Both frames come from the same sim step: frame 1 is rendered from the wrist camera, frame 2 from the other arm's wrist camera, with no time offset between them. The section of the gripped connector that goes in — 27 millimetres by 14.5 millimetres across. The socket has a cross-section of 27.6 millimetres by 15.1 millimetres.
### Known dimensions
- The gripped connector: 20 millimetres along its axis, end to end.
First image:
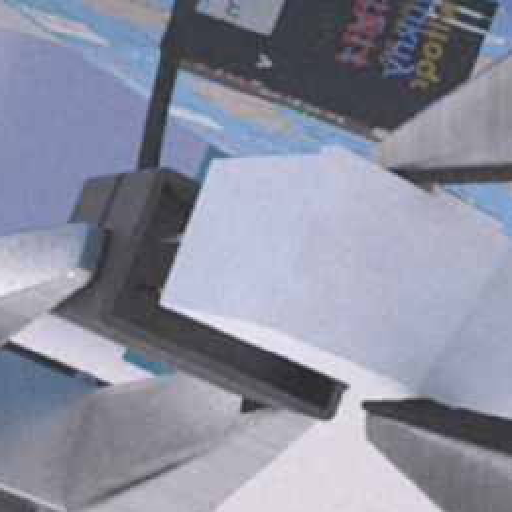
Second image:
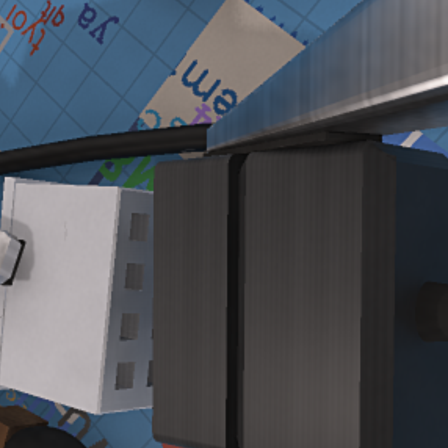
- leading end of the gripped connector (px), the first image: (295, 281)
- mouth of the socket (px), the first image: (248, 298)
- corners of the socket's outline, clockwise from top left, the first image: (166, 179), (374, 283), (326, 410), (110, 314)
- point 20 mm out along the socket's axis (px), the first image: (358, 312)
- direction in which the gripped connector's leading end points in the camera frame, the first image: [-0.39, -0.04, 0.92]
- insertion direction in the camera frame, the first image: [-0.32, -0.01, 0.95]
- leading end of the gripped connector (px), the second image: (148, 302)
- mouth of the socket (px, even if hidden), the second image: (202, 299)
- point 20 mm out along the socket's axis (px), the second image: (72, 293)
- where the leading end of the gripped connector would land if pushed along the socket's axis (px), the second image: (213, 305)
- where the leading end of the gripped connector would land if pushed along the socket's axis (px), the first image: (249, 277)
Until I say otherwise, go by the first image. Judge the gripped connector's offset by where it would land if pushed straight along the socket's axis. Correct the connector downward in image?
Yes
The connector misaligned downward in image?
No
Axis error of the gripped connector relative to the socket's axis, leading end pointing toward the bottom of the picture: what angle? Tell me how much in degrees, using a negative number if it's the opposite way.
-1.4
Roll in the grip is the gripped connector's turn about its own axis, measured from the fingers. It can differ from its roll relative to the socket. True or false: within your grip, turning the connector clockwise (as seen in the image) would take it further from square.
True
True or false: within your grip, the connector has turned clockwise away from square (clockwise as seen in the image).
True
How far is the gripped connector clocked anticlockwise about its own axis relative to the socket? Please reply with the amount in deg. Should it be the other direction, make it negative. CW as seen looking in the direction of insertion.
2.1
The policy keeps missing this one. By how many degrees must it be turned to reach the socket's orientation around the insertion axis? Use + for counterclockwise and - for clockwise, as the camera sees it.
-2.1°
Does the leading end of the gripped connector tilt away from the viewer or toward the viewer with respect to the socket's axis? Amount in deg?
4.6° toward
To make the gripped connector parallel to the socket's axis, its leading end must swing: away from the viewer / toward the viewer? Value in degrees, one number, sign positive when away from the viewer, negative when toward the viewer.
4.6
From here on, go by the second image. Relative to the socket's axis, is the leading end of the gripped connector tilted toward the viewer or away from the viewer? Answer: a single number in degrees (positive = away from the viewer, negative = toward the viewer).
0.3
